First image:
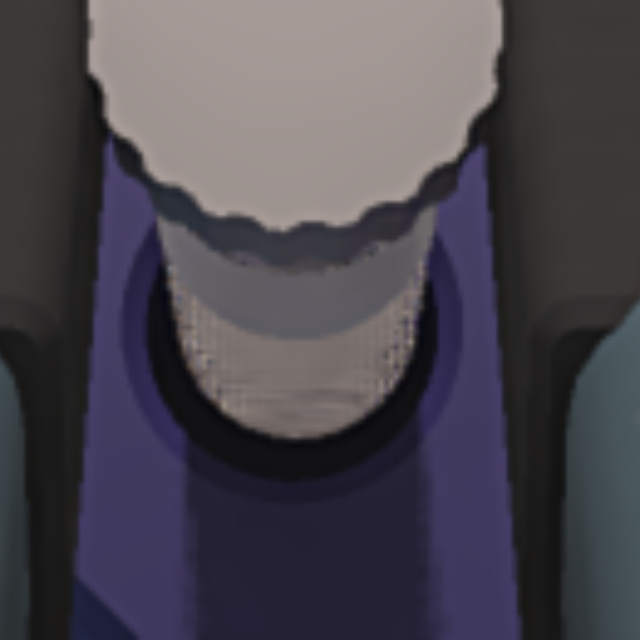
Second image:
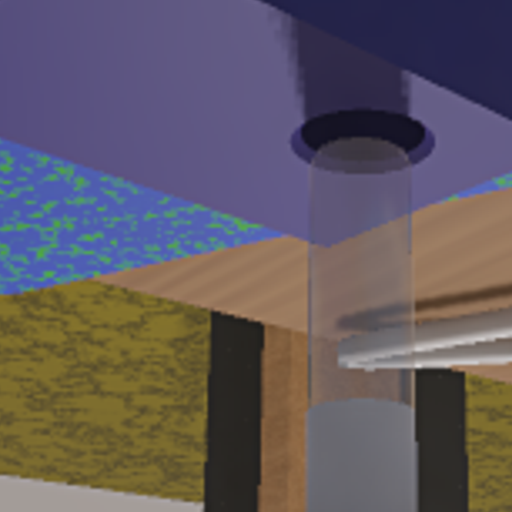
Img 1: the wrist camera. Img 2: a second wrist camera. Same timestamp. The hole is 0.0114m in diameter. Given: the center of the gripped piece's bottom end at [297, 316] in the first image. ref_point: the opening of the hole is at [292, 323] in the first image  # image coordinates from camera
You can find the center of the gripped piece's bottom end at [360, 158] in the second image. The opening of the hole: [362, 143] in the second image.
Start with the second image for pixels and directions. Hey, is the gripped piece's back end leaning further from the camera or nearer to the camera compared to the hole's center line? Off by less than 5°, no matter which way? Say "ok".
ok
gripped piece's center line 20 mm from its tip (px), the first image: [296, 216]
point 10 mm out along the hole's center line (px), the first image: [291, 277]
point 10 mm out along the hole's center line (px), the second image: [362, 245]
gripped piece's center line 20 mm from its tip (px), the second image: [360, 370]
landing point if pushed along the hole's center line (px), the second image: [360, 143]
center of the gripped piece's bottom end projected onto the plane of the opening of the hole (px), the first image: [297, 322]
